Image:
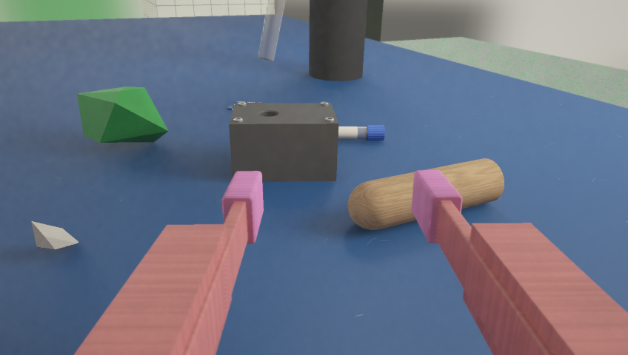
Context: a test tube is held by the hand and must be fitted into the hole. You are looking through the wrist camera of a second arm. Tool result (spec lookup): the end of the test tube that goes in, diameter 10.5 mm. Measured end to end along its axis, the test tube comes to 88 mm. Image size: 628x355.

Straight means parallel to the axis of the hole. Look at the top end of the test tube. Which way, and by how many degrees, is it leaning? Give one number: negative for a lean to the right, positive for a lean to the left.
-12.4°
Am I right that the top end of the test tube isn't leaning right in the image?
No
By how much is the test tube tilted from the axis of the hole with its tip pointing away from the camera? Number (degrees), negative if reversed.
-5.3
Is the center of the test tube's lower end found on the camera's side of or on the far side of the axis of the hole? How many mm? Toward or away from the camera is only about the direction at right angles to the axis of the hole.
Unclear from this view: somewhere between 6.0 mm to the camera's side and 4.0 mm to the far side. I'd look again from closer, or from another side.
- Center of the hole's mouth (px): (268, 113)
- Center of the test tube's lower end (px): (265, 59)
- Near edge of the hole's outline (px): (268, 116)
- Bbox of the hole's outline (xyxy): [258, 110, 277, 116]
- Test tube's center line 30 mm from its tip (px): (274, 11)
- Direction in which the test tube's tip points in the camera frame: [-0.22, 0.92, 0.32]
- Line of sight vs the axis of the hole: 72.5°
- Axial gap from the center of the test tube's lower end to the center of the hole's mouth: 36.4 mm
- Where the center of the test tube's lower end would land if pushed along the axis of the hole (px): (267, 112)
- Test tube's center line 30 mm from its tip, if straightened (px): (264, 10)
